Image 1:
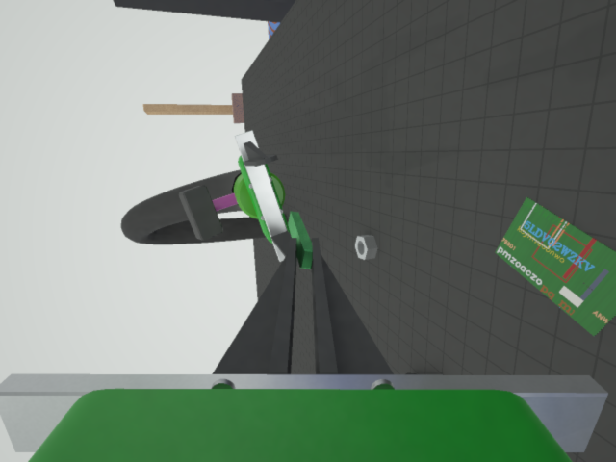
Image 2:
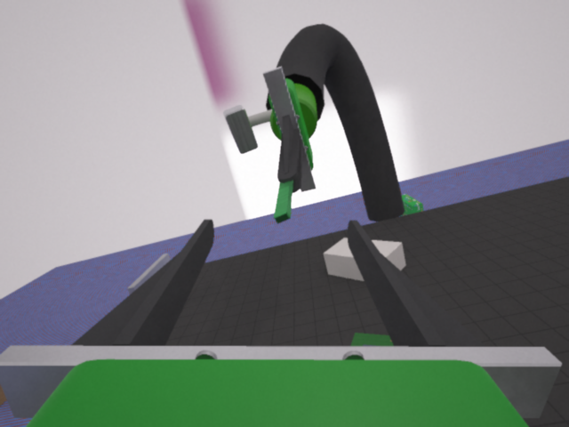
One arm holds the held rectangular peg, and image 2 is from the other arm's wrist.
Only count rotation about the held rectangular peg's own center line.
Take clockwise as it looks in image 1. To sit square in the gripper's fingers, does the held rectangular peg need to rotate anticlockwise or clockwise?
Anticlockwise
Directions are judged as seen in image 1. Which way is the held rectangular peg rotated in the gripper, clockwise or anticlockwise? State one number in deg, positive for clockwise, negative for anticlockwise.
10
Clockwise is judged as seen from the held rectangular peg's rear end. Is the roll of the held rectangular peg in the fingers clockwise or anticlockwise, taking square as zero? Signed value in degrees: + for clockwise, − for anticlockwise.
10
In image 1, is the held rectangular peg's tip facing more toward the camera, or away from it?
Away
